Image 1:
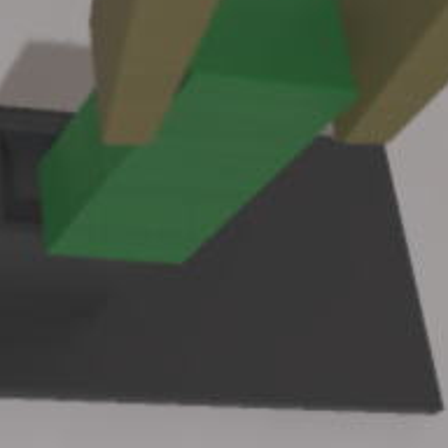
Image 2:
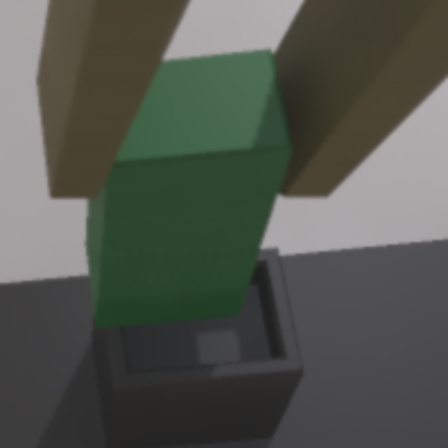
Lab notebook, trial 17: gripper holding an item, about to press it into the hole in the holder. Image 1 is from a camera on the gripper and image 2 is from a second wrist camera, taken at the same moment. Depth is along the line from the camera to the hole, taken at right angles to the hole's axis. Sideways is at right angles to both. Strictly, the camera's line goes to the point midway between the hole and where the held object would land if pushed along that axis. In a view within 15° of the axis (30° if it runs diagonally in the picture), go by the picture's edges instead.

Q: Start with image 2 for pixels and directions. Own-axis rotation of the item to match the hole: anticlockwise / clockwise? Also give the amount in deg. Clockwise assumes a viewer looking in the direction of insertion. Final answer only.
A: Anticlockwise, 1°
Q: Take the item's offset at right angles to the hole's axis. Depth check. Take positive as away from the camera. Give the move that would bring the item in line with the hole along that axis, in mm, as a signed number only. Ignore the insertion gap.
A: -4
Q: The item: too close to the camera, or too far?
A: Too far
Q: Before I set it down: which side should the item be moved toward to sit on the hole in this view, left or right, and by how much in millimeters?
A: Right, 6 millimeters
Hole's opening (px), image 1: (73, 177)
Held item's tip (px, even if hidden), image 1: (108, 216)
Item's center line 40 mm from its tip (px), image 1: (259, 43)
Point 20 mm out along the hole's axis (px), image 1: (136, 96)
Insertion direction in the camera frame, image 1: [-0.24, 0.42, 0.88]
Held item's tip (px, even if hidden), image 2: (159, 281)
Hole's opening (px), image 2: (197, 316)
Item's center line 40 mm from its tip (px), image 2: (189, 115)
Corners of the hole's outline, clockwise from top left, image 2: (117, 278), (263, 263), (281, 355), (130, 369)
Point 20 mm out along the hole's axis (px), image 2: (215, 246)
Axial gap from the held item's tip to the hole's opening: 0 mm
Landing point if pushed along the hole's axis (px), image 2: (159, 281)
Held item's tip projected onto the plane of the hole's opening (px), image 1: (107, 216)
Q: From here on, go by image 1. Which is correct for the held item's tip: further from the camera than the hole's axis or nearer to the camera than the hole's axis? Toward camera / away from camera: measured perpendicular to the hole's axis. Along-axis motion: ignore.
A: Nearer
